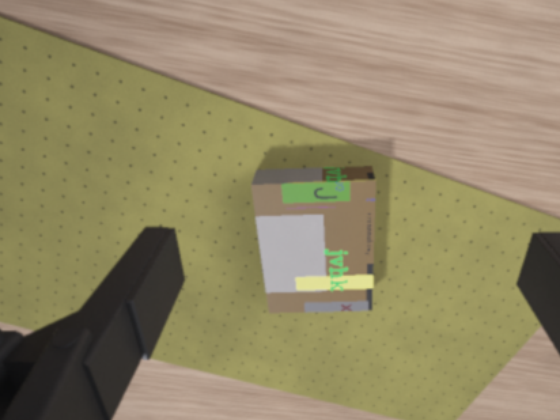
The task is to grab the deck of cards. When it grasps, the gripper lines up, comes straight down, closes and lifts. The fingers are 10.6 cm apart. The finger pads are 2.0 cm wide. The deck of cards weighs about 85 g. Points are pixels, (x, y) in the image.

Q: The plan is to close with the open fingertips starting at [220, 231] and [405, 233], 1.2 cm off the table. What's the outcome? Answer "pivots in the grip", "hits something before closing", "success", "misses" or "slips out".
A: success
